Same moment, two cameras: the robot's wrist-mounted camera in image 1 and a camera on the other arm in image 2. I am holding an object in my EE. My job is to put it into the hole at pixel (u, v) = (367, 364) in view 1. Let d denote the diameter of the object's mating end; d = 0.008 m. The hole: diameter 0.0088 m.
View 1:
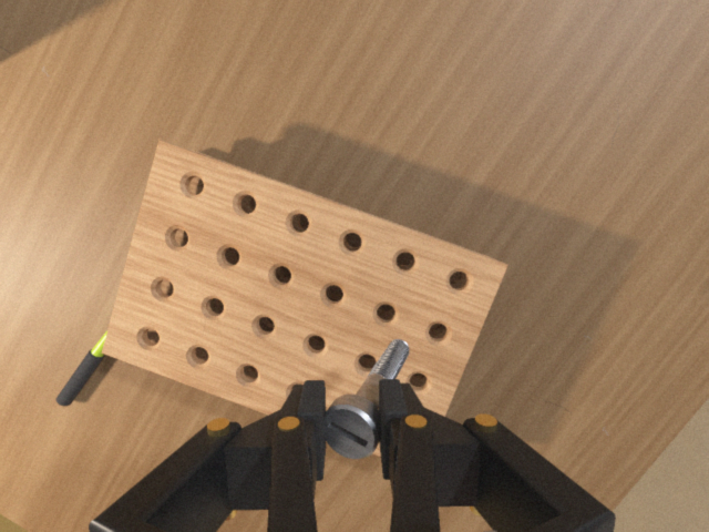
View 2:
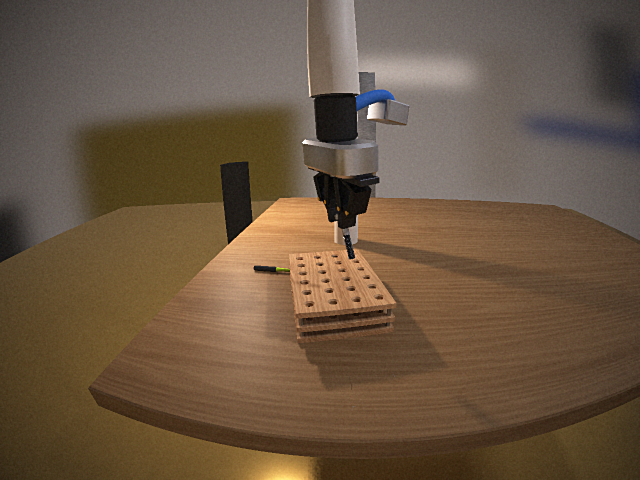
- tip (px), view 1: (399, 348)
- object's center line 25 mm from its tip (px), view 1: (379, 382)
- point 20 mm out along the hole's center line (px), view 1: (365, 382)
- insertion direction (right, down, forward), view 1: [0.07, -0.13, 0.99]
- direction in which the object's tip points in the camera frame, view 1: [0.35, -0.22, 0.91]
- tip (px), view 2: (352, 258)
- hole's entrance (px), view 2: (329, 290)
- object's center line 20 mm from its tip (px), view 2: (347, 240)
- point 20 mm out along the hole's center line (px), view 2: (329, 274)
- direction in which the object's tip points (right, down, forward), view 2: [0.24, 0.96, 0.11]
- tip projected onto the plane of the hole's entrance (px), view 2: (351, 290)
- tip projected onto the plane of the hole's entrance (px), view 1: (395, 320)
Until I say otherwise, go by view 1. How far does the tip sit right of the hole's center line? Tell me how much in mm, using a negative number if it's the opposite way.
13.0
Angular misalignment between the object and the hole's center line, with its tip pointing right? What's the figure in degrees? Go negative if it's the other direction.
16
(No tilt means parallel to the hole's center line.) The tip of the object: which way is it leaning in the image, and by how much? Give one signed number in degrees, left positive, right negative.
-16°
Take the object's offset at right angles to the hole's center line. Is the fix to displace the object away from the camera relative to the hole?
Yes
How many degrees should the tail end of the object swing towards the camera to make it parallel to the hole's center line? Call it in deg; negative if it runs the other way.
6
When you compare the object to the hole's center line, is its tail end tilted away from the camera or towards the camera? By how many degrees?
6 degrees away
